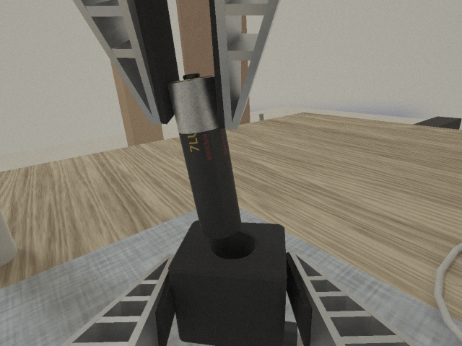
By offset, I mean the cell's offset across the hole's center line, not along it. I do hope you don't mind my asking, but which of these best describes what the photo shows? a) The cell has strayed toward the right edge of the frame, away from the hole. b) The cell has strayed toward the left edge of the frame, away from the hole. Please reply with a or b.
b
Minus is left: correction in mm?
3.8 mm
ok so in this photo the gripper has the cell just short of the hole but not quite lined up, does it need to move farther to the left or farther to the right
farther to the right
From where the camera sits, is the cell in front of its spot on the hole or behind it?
in front
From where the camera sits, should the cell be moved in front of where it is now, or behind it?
behind
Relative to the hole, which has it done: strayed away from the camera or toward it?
toward
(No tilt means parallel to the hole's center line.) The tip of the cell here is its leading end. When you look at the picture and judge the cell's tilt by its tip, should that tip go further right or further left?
The tip should go further left.
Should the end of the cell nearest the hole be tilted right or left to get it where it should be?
left
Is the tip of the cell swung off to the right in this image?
Yes.
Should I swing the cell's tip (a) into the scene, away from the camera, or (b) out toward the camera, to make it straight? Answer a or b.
a
